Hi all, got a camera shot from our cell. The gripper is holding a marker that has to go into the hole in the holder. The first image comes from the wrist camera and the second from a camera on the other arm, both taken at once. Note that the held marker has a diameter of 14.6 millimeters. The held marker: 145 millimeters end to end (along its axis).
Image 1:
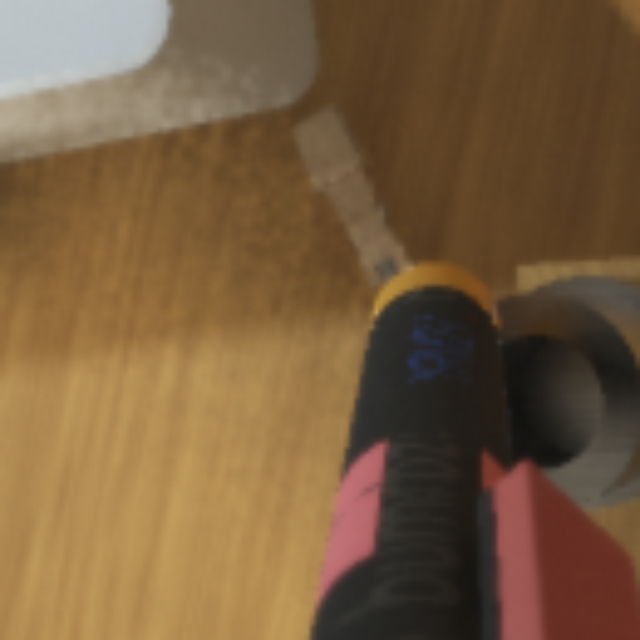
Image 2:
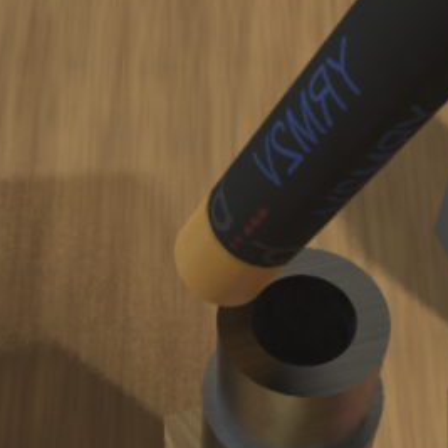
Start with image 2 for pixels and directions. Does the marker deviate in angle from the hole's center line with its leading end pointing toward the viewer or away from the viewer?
away

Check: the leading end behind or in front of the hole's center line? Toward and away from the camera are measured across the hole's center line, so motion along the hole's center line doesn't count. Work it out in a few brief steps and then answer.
Image 2: leading end at [219, 262], hole at [303, 319]
Image 1: leading end at [435, 323], hole at [536, 403]
Let g be the gap along the axis, d the offset away from image 2's camera, and s the offset to the right in image 2
s ≈ -13.1 mm
In image 2 it looks 6.3 mm out along the axis: 0.52 g + 0.85 d + 0.06 s = 6.3
In image 1 it looks 9.5 mm out along the axis: 0.27 g - 0.49 d - 0.83 s = 9.5
Solving: g = 4.8 mm, d = 5.4 mm
So: behind

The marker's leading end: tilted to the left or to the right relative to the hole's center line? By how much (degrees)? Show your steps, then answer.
Leading end at [219, 262]
50 mm back along its center line: [380, 75]
If it were straight, that would be at [228, 10]
The difference has a component of 158.1 px to the right
At about 9.03 px/mm, that's 158.1 / 9.03 = 17.5 mm
Its rear end leans asin(17.5 / 50) = 20° that way, so its leading end points to the left
So: left, 20°
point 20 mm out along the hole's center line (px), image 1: [485, 413]
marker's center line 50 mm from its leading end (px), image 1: [429, 442]
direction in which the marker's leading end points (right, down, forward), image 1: [0.01, -0.10, 0.99]
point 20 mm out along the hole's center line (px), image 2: [315, 241]
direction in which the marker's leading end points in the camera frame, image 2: [-0.37, 0.37, 0.85]
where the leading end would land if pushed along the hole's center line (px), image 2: [218, 281]
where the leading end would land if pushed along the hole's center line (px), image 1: [448, 322]
